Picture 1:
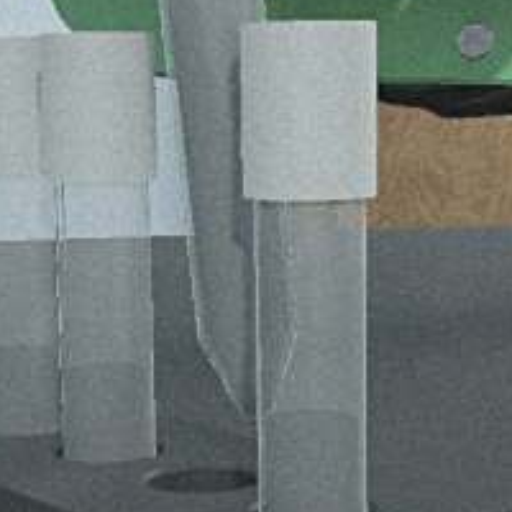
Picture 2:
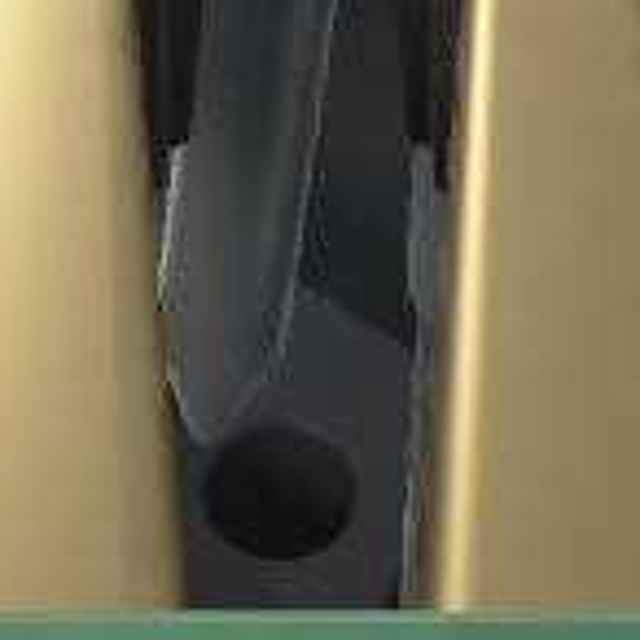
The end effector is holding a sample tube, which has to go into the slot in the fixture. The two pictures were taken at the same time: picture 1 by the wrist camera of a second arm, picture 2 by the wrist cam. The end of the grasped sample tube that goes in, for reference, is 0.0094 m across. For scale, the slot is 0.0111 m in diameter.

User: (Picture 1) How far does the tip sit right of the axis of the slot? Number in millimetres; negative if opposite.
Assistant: 5.3

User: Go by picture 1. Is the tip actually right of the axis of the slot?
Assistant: Yes

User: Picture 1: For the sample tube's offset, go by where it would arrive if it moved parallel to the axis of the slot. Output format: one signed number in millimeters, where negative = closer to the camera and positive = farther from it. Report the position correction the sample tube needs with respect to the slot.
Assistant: 0.9

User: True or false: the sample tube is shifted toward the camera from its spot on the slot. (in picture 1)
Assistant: True

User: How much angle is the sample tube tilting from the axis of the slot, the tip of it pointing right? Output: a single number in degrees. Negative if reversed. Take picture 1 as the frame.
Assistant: 5

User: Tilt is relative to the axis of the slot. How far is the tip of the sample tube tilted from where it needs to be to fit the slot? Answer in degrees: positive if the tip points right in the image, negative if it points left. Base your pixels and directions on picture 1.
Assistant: +5°

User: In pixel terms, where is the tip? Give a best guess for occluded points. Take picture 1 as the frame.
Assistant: (258, 422)

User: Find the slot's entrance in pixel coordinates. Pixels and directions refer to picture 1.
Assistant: (203, 477)

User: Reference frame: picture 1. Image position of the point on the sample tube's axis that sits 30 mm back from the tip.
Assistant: (222, 102)

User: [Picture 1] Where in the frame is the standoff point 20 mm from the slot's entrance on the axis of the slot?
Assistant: (198, 268)

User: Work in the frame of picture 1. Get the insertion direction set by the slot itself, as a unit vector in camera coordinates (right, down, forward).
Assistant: [0.02, 0.99, 0.17]

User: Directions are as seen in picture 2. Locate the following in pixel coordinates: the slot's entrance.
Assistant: (280, 485)

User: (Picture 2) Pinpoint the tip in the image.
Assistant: (207, 430)

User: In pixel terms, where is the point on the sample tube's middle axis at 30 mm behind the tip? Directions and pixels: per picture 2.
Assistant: (255, 68)

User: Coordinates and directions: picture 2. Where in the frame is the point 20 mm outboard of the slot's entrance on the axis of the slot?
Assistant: (287, 259)

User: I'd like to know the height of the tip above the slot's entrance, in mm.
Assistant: 5.4 mm

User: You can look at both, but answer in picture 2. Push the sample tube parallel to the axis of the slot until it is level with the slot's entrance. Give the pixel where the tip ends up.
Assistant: (205, 490)

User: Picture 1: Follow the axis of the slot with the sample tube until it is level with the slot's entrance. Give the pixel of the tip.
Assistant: (259, 478)

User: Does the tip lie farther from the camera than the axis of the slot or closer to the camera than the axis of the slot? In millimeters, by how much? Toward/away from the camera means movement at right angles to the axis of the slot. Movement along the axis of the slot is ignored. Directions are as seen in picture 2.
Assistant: Closer, 0.5 mm

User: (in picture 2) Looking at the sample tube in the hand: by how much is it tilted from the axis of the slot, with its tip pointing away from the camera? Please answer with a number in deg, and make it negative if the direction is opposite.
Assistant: -1
